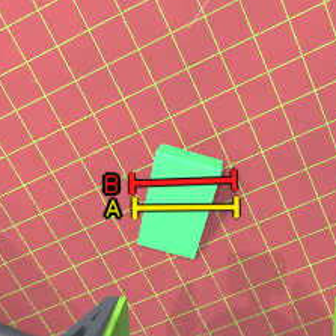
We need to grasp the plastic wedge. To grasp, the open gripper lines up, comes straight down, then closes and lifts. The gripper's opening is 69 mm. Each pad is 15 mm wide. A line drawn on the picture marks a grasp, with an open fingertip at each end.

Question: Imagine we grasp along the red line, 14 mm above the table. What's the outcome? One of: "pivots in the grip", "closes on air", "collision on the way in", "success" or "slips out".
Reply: success
